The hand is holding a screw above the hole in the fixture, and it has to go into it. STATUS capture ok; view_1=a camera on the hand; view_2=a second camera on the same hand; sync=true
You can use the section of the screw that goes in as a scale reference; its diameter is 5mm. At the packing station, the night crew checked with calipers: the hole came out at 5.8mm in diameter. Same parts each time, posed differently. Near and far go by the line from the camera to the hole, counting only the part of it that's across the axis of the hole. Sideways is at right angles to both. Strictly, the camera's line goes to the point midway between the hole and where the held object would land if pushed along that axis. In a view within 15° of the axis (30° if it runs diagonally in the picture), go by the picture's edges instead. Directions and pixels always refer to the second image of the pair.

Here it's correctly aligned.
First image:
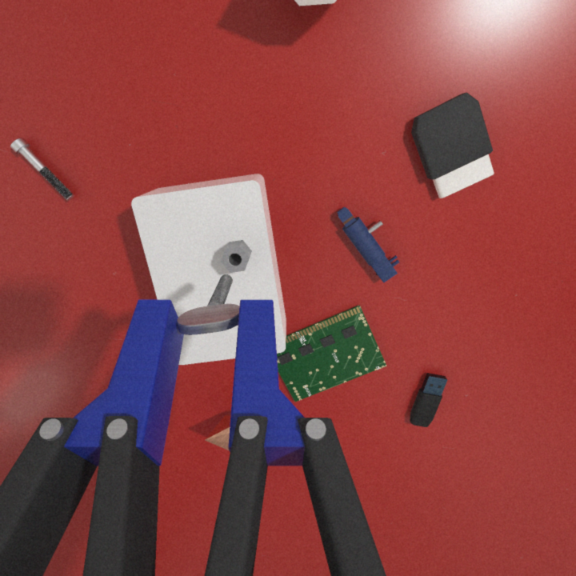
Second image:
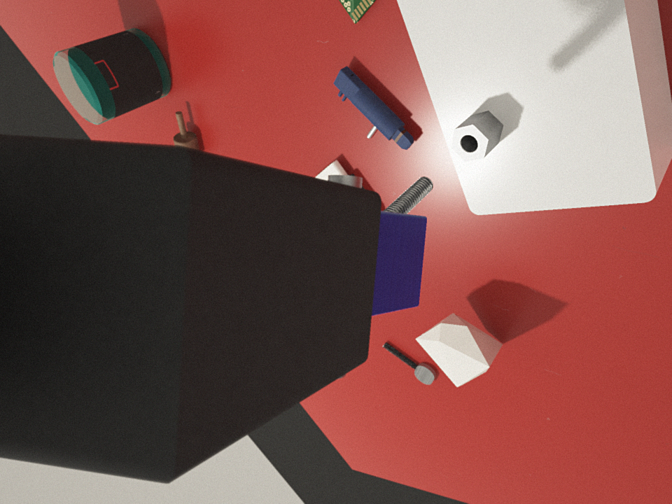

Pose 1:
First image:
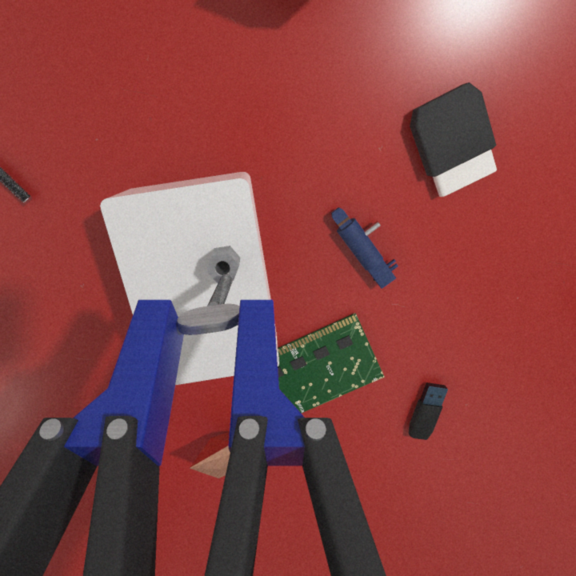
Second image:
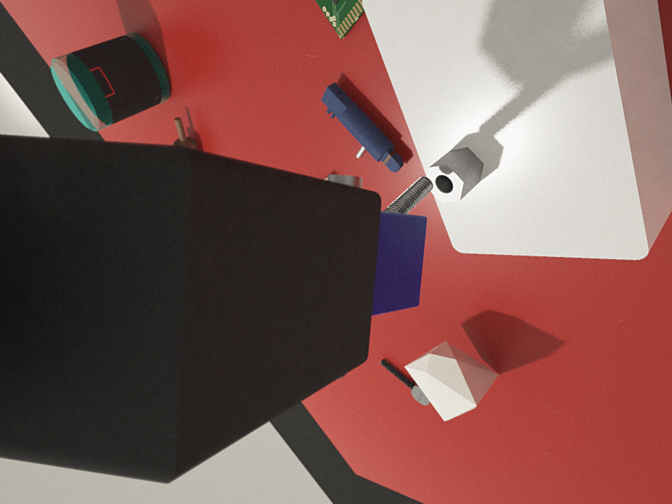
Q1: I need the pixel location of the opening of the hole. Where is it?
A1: (444, 184)

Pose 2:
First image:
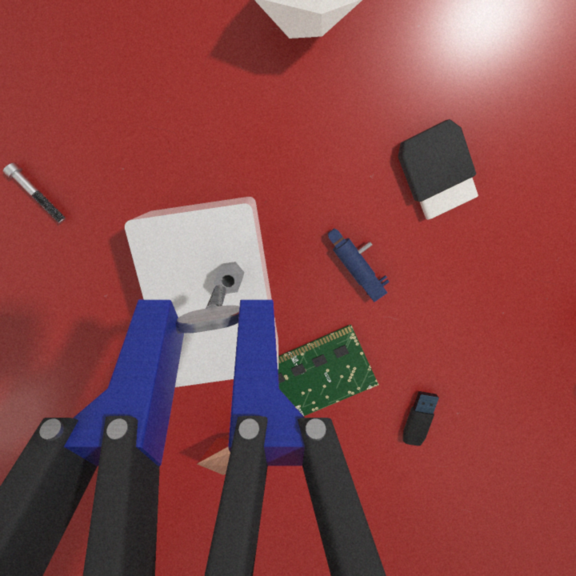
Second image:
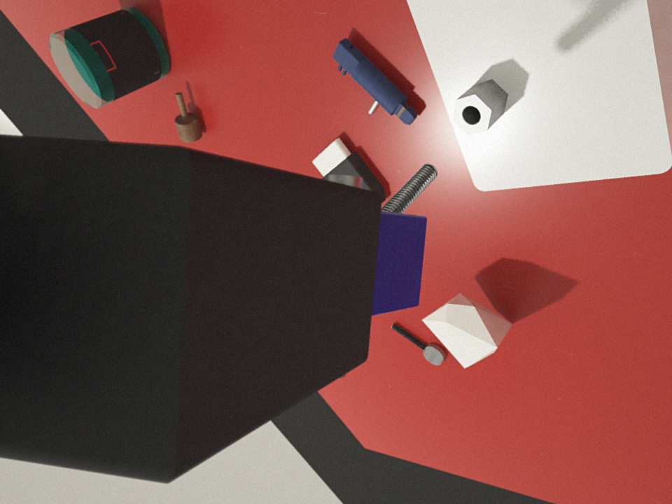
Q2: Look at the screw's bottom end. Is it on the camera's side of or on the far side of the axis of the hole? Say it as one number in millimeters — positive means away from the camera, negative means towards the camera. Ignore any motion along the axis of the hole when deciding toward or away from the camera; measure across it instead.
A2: 2.4
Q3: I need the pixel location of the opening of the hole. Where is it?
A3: (471, 115)

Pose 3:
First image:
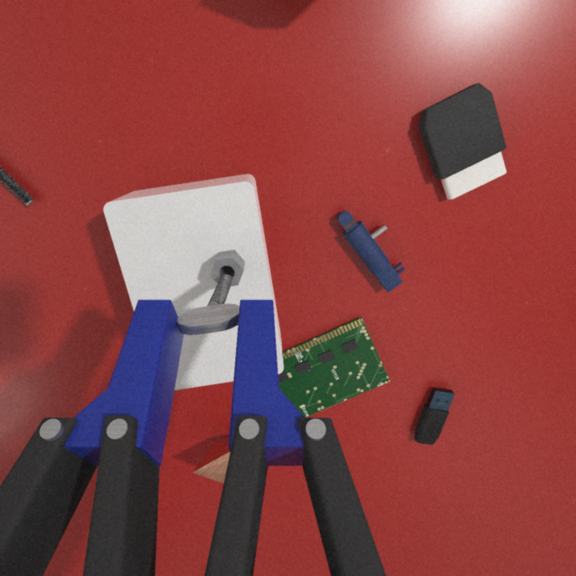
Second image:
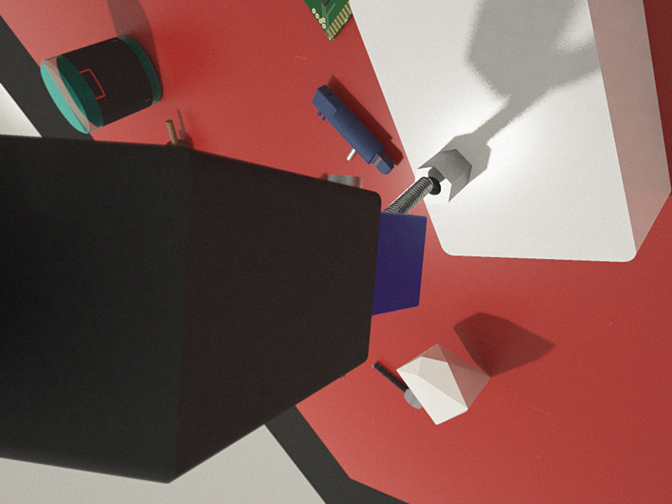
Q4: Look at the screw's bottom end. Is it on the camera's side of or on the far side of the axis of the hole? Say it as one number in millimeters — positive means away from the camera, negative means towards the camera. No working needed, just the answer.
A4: -1.2
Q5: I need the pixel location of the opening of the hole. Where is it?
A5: (432, 186)

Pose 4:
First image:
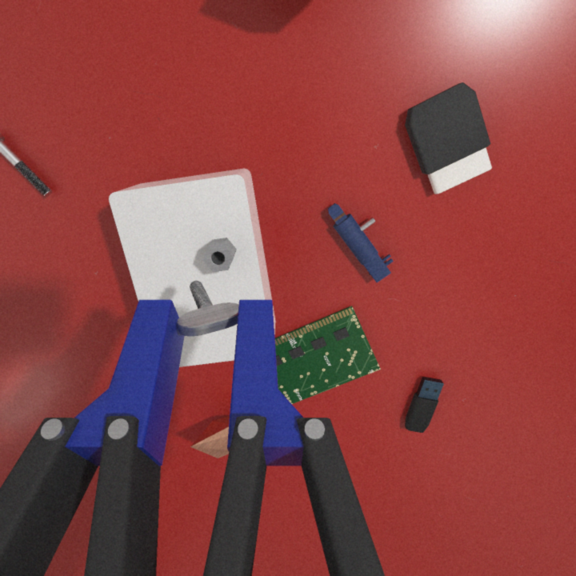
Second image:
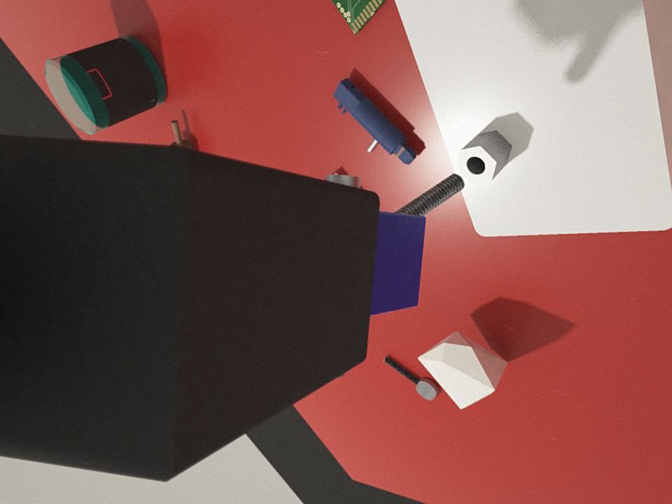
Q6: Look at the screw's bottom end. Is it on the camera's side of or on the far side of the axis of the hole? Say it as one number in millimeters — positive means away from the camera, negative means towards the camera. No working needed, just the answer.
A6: -7.5
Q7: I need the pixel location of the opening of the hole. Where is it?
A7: (475, 165)

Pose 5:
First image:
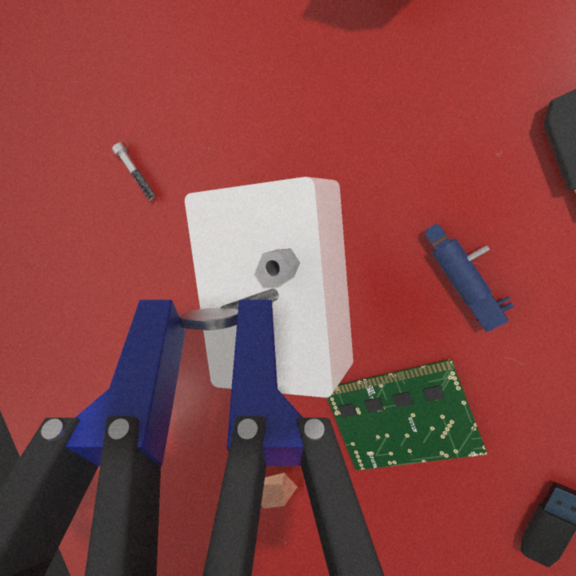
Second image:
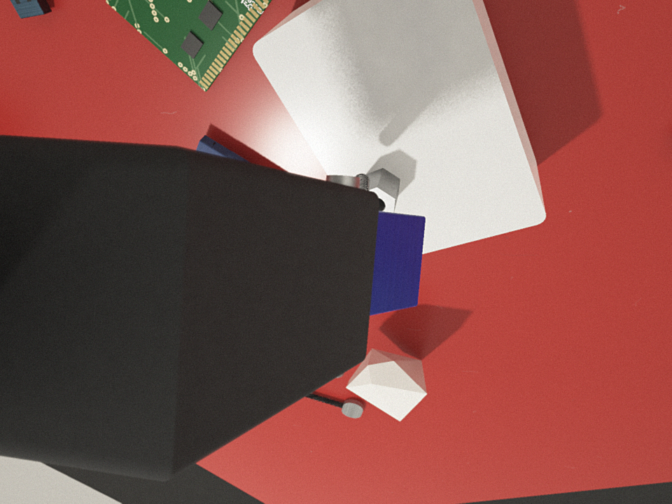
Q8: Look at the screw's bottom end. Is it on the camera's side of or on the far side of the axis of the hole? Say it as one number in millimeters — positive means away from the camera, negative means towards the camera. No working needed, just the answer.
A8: -7.6
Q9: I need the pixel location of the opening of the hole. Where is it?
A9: (375, 205)
